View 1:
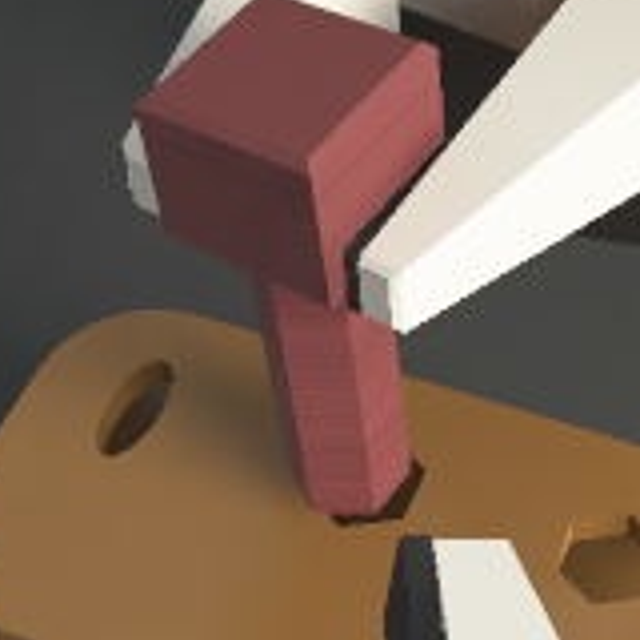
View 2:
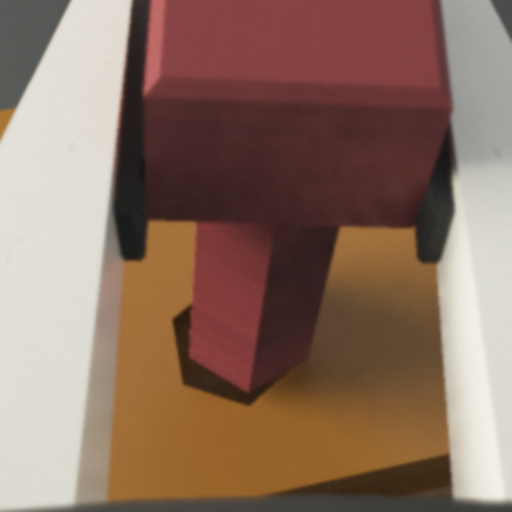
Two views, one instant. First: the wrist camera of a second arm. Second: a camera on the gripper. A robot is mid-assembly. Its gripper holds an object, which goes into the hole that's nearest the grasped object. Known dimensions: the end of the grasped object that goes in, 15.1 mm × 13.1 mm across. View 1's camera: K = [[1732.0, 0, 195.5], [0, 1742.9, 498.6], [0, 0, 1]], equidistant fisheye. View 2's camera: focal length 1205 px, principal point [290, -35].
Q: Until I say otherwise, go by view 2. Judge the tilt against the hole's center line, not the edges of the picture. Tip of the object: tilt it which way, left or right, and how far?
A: 3° to the right
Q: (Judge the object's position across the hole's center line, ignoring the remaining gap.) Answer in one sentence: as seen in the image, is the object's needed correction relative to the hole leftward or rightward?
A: Its needed correction is leftward.
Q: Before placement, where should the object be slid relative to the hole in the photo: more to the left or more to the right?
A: It should be slid more to the left.
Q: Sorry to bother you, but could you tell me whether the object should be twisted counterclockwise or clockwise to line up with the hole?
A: Counterclockwise
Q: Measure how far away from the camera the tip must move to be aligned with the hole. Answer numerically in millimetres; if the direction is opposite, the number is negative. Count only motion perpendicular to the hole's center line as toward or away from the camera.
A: -0.9
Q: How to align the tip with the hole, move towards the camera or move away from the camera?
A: Towards
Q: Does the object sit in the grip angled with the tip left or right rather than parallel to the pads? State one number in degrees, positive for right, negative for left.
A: -3
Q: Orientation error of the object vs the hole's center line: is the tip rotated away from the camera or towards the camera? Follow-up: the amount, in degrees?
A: 0 degrees
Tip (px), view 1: [349, 470]
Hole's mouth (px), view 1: [364, 479]
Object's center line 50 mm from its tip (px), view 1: [300, 164]
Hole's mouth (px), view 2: [235, 339]
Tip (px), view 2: [249, 325]
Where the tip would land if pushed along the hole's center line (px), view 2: [249, 332]
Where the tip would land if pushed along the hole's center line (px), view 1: [350, 478]
